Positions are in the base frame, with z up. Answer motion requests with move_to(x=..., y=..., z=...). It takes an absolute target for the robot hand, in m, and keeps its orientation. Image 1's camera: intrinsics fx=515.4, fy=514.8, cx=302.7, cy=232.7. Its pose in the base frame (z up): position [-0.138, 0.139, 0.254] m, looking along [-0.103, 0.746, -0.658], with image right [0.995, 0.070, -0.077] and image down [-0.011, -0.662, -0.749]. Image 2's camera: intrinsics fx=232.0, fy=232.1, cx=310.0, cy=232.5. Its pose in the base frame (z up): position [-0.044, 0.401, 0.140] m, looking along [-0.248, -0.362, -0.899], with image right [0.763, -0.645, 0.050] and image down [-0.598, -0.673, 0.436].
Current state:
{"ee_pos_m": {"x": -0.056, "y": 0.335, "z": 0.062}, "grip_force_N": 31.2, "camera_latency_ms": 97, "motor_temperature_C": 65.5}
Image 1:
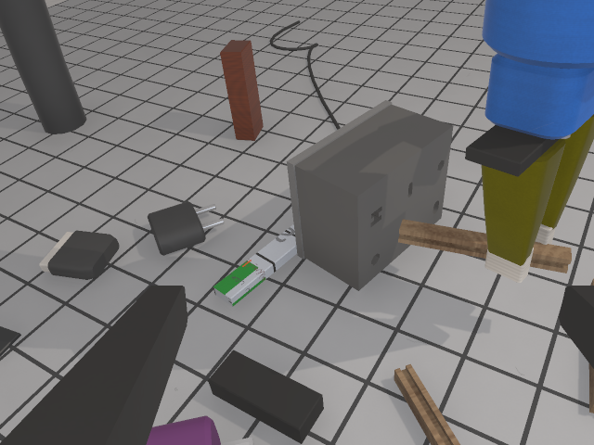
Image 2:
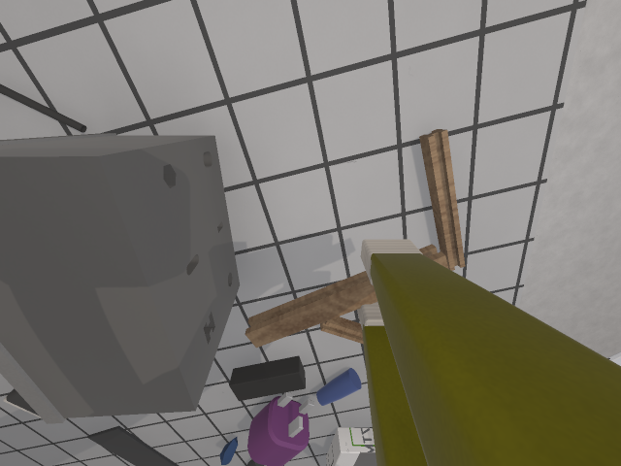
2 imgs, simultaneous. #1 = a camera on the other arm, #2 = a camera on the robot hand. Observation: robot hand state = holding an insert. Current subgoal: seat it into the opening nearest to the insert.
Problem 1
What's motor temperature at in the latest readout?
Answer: 65.5 C
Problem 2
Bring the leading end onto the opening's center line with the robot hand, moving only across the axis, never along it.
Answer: move_to(x=-0.054, y=0.337, z=0.061)
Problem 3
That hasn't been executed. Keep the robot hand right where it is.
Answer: move_to(x=-0.056, y=0.335, z=0.062)
